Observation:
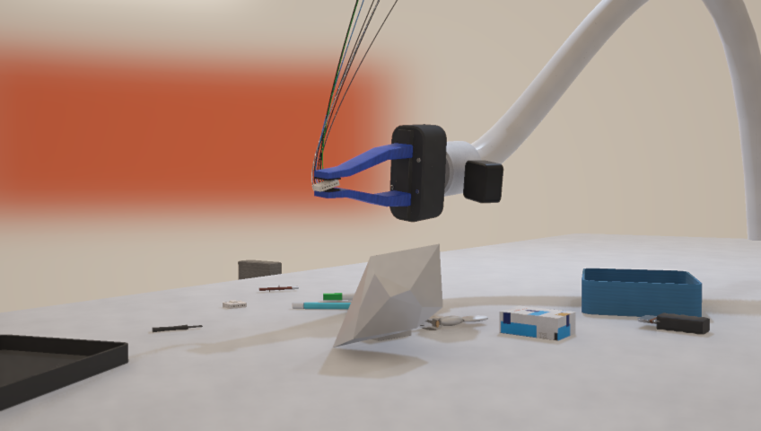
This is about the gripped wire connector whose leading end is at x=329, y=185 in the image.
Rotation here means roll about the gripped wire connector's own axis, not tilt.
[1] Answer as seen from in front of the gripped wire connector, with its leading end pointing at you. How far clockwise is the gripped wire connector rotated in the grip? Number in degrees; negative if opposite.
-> -15.7
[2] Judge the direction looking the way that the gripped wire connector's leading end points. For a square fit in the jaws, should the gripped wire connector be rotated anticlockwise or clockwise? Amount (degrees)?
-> 15.7° anticlockwise
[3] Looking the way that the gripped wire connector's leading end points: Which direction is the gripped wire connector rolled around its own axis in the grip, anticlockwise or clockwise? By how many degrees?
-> 15.7° clockwise
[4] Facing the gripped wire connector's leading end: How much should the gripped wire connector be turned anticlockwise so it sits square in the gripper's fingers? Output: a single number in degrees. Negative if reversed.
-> -15.7
